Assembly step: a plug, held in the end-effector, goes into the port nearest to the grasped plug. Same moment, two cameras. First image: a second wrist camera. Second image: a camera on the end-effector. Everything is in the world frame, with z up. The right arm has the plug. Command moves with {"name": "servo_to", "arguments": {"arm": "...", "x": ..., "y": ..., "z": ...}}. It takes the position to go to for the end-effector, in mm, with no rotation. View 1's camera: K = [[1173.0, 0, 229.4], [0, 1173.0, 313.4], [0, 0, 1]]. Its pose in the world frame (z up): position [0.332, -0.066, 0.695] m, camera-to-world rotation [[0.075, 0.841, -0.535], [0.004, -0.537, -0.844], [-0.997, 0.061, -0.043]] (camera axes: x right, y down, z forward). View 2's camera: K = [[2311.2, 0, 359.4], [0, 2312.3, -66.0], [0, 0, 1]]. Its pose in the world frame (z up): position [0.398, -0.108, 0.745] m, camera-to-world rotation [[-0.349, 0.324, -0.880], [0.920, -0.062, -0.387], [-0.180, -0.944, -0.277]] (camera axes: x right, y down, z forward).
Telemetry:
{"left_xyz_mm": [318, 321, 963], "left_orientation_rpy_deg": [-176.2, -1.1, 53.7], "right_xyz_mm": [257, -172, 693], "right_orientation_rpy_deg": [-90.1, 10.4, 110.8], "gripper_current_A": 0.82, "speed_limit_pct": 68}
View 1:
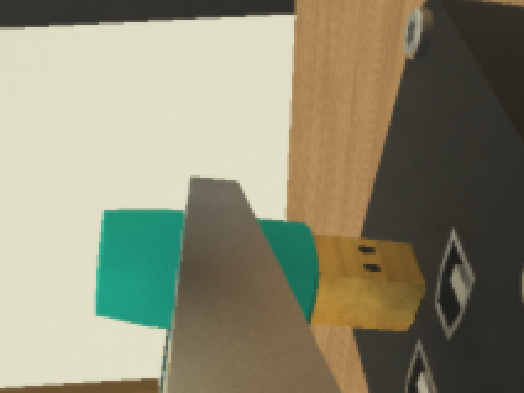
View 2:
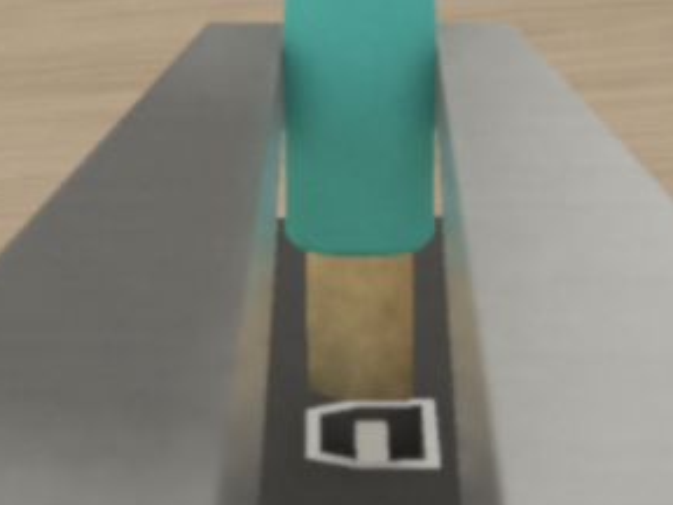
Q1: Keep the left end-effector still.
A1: {"name": "servo_to", "arguments": {"arm": "left", "x": 318, "y": 321, "z": 963}}

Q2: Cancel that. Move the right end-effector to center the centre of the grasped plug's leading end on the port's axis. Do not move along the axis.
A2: {"name": "servo_to", "arguments": {"arm": "right", "x": 257, "y": -171, "z": 693}}
